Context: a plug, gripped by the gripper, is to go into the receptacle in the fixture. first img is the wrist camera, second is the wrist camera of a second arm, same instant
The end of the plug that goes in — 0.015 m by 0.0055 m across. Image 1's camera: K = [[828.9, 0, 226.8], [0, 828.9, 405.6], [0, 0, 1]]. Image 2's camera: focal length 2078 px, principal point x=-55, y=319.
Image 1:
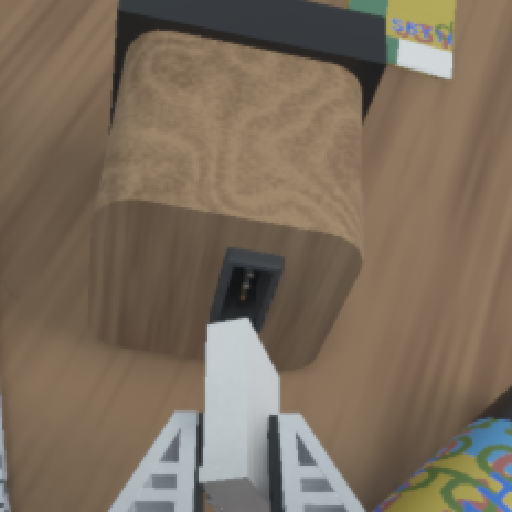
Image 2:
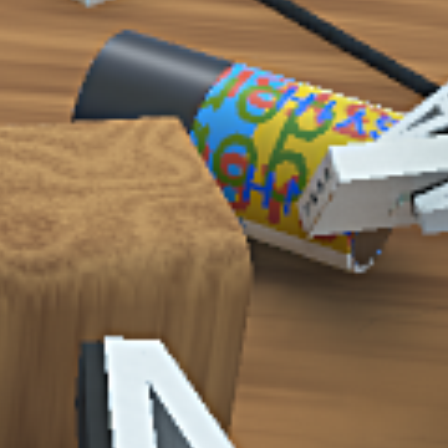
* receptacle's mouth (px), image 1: x=244, y=300
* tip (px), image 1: x=244, y=350
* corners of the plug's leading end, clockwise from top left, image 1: x=207, y=323, x=247, y=316, x=278, y=374, x=242, y=380
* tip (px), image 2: x=317, y=192
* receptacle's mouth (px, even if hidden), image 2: x=202, y=252
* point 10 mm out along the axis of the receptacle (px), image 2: x=271, y=247
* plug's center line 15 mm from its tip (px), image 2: x=416, y=181
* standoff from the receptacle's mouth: 15.1 mm
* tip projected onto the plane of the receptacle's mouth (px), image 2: x=212, y=199
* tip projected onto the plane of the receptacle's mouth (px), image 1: x=251, y=263
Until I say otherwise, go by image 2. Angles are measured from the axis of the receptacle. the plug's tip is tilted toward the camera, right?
yes
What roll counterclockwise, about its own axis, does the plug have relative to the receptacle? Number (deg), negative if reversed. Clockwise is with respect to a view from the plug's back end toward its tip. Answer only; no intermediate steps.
+28
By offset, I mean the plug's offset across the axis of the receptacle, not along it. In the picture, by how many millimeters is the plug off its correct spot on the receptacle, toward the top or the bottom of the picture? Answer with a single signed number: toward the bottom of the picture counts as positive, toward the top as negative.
-7.2 mm
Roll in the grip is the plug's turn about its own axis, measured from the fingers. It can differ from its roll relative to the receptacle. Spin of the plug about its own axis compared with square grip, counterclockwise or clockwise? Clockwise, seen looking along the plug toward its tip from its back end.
counterclockwise
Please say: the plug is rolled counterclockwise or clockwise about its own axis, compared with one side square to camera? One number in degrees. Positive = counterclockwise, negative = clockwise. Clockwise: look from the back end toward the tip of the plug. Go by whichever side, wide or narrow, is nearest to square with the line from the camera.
-28
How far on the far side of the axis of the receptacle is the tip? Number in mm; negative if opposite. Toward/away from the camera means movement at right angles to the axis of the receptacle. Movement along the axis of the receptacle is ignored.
-5.4
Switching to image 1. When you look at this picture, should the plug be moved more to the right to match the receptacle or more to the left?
left
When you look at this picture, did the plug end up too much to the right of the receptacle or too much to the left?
right
